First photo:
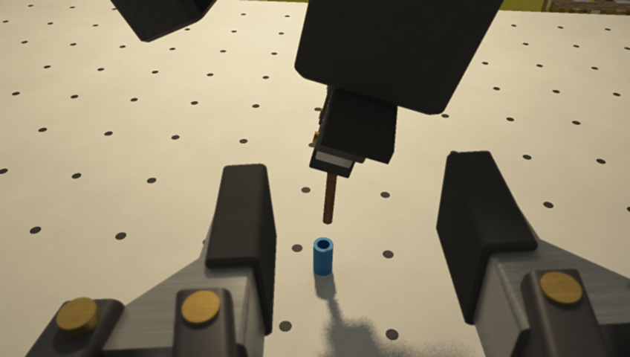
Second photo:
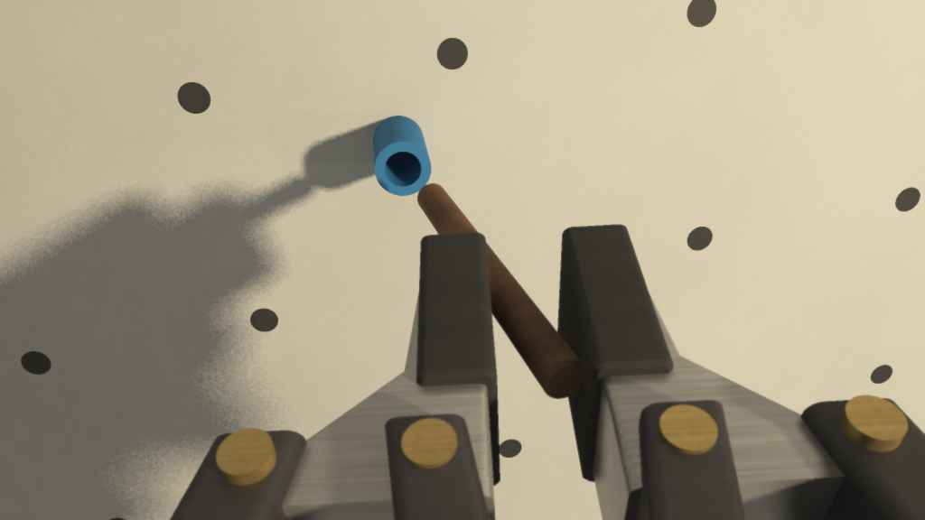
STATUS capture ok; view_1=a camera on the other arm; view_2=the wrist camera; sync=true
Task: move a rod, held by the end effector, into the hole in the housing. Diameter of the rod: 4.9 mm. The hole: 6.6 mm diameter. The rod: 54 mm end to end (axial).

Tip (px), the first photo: (327, 222)
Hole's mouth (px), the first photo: (323, 244)
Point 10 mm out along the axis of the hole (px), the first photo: (323, 230)
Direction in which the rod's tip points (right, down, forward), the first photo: [-0.07, 0.87, 0.48]
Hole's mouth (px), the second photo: (403, 169)
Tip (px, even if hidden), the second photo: (430, 196)
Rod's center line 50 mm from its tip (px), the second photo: (552, 362)
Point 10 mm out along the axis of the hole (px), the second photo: (406, 188)
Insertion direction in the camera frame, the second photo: [-0.12, -0.43, 0.89]
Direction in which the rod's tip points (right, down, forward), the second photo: [-0.30, -0.43, 0.85]
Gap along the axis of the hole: 12.1 mm
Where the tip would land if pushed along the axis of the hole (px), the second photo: (425, 173)
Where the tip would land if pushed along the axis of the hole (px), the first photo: (326, 239)

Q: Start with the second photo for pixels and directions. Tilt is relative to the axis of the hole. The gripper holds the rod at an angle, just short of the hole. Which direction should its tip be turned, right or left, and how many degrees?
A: Right, 10 degrees

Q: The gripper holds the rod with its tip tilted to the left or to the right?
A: The tip is tilted to the left.

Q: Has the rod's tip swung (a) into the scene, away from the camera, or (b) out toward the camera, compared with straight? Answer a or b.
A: b

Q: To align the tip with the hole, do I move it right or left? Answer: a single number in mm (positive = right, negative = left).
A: -3.8

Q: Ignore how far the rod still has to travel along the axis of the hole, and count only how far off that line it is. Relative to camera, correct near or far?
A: Near

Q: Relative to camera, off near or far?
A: Far

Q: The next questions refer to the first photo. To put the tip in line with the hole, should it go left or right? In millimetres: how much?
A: Left, 1.6 mm

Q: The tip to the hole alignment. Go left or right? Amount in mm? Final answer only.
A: Left, 1.6 mm
